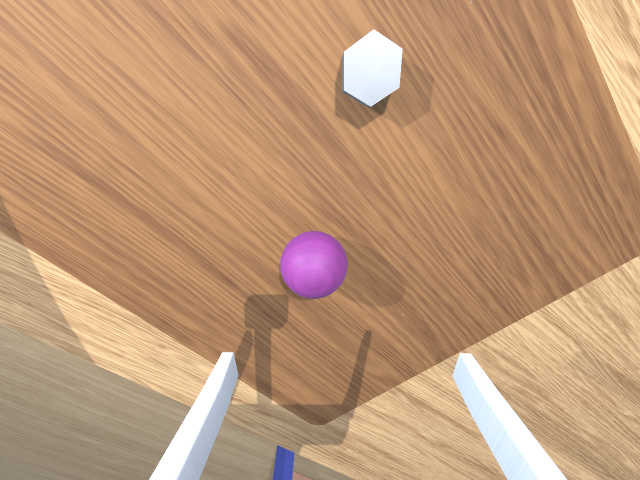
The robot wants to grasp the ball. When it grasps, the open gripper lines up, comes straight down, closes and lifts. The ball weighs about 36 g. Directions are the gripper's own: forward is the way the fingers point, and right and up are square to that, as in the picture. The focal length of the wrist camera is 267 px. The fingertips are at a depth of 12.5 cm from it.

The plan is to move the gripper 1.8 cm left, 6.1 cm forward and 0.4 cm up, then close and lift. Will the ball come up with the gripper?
No.
